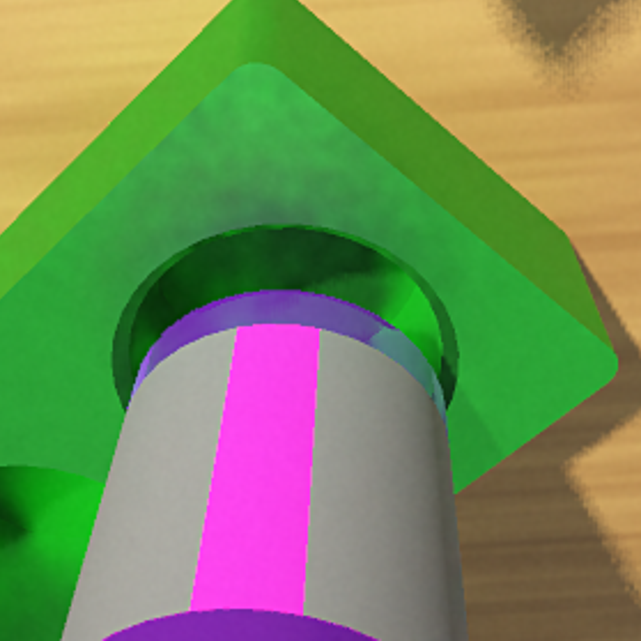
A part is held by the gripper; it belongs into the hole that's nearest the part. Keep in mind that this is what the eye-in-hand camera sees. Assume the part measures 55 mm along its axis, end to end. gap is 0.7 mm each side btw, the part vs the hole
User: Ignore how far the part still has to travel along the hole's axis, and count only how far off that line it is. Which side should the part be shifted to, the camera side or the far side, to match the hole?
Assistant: The camera side, 4 mm.
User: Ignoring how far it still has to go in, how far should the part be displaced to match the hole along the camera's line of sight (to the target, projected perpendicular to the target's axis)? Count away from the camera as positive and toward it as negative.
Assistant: -4 mm
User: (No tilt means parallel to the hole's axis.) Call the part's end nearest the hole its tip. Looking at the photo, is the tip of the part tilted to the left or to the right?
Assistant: To the right.
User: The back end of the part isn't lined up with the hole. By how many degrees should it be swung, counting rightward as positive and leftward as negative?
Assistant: +3°
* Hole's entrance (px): (285, 369)
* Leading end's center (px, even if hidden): (289, 406)
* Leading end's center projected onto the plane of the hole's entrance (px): (289, 391)
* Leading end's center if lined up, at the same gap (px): (285, 383)
